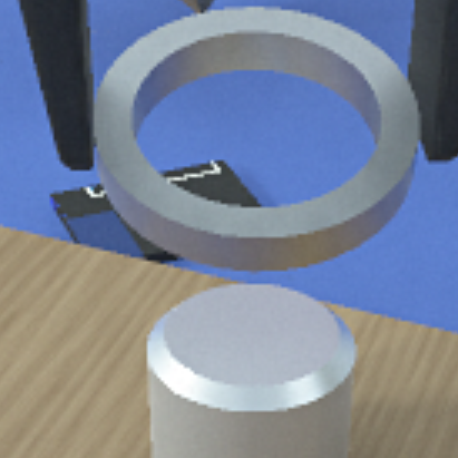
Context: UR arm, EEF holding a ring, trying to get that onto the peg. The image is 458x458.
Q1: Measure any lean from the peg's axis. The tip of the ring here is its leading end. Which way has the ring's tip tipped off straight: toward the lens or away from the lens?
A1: Away from the lens, by 16°.

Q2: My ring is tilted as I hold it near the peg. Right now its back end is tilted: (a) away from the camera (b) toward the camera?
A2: b

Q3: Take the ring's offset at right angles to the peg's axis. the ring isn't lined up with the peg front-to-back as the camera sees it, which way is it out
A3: forward, toward the camera

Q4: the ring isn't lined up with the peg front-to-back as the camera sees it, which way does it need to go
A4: back, away from the camera
